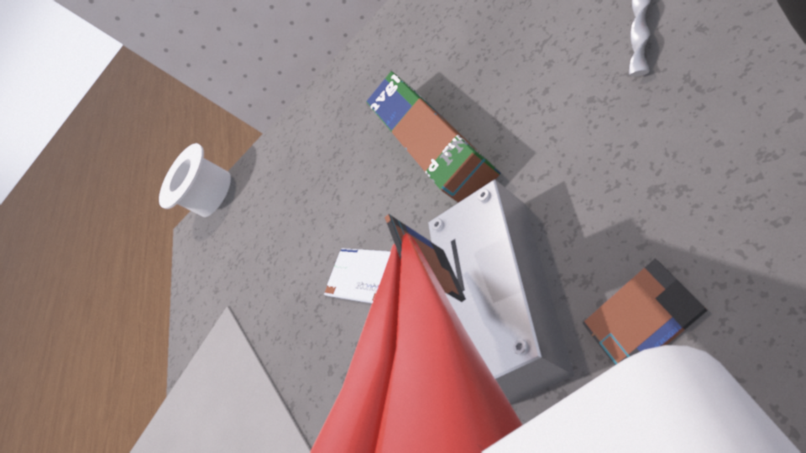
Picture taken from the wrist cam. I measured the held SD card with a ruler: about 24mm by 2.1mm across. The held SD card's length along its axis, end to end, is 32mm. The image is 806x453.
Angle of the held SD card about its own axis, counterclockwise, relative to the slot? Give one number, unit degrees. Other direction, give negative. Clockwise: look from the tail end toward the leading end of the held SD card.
+11
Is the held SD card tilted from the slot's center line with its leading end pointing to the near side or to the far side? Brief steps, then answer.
If it were straight, the held SD card would be seen about 46° from end-on
It's seen about 42° from end-on
Its tail end leans 46 - 42 = 4° to the near side, so its leading end points to the far side
Answer: Far side
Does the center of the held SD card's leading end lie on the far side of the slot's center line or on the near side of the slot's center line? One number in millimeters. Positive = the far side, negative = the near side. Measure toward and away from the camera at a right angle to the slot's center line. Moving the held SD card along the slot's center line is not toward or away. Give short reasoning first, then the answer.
Leading end at (452, 275), slot at (457, 265)
Gap along the axis ≈ 8.5 mm
Pushed straight in, it lands at (467, 284)
Its miss has a component of 18.6 px to the near side
Scale that way ≈ 1.9 px/mm
Offset = 18.6 / 1.9 = 9.8 mm
Answer: -9.8
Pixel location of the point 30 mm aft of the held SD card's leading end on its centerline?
(399, 242)
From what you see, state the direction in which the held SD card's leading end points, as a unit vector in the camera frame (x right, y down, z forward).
[0.63, 0.41, 0.66]
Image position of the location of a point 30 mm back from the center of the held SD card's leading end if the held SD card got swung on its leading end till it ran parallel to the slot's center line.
(395, 241)
